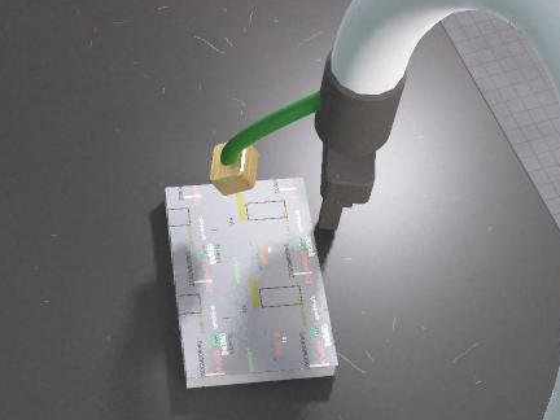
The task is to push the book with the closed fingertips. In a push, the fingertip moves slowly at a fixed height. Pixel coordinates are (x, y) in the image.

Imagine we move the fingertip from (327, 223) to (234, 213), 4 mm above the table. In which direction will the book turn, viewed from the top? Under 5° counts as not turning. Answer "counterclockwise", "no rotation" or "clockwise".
counterclockwise

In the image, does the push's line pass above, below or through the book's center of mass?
Above it

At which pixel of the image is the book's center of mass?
(247, 278)

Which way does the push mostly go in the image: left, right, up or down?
left
